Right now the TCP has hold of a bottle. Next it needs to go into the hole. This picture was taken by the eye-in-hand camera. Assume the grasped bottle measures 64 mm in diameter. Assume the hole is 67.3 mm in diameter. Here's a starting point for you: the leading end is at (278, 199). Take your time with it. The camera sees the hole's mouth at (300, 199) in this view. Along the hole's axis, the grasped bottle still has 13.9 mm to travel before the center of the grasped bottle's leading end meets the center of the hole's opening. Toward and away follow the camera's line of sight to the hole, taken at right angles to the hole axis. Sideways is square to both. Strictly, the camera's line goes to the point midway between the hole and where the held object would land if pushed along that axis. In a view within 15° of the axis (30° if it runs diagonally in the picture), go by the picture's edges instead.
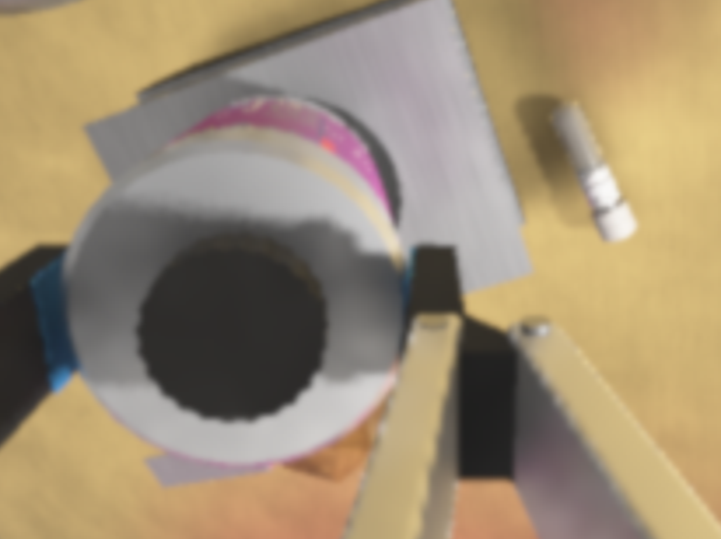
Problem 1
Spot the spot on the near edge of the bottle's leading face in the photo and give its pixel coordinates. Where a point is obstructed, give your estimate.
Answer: (326, 116)
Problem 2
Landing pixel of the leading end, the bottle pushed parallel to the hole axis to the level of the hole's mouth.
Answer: (286, 186)
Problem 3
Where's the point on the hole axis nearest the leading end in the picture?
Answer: (292, 213)
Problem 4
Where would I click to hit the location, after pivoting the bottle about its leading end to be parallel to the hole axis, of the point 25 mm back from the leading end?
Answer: (261, 226)
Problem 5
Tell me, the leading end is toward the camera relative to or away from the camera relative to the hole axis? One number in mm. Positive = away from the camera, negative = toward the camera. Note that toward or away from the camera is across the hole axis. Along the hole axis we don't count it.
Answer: -2
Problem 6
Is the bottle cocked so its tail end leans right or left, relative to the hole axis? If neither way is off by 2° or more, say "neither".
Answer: Right
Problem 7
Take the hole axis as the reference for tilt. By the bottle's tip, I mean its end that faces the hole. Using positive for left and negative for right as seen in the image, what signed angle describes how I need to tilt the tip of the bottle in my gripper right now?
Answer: -3°
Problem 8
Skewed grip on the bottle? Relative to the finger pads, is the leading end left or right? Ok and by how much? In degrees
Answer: 8° left
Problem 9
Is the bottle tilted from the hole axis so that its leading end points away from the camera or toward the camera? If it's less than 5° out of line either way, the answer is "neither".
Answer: Away
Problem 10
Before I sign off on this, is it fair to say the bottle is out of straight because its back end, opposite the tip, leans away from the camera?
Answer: No
